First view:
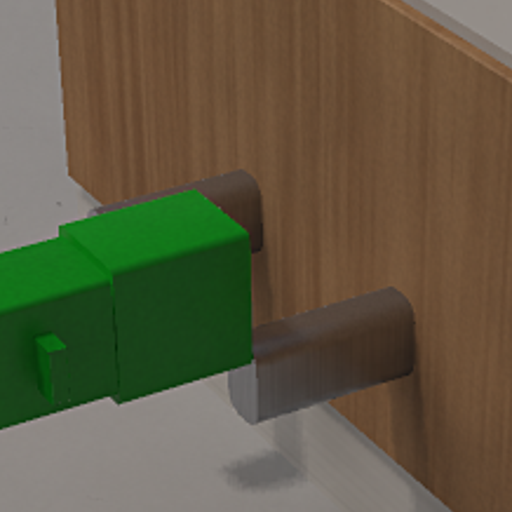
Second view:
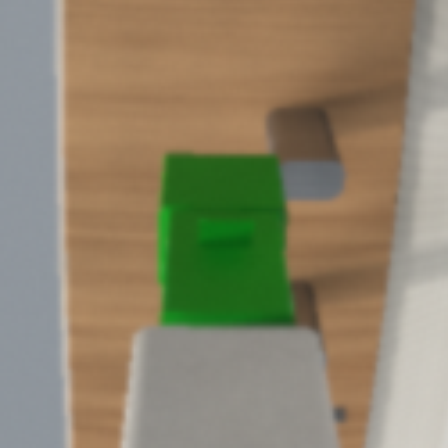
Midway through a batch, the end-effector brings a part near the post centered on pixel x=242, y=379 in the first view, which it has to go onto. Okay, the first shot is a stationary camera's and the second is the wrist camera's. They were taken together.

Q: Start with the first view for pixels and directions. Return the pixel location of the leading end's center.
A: (224, 276)

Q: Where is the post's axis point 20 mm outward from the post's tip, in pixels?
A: (107, 421)

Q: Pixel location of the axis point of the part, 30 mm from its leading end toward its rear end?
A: (12, 337)

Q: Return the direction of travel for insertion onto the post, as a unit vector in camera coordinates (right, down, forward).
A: [0.86, -0.31, 0.41]

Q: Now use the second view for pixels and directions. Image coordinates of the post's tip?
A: (309, 181)

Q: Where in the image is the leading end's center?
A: (220, 191)

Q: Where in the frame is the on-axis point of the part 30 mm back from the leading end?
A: (223, 285)

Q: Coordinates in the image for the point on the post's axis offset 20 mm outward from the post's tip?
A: (322, 238)

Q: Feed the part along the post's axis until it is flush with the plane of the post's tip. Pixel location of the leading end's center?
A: (219, 187)

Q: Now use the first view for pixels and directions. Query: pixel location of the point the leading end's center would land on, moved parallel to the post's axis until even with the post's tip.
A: (234, 273)

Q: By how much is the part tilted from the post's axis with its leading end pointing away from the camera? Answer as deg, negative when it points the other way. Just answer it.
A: 0

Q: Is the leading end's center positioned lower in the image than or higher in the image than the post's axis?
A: higher

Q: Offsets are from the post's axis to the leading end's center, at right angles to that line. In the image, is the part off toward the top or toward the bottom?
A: Top

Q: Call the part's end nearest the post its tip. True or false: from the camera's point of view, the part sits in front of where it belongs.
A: True
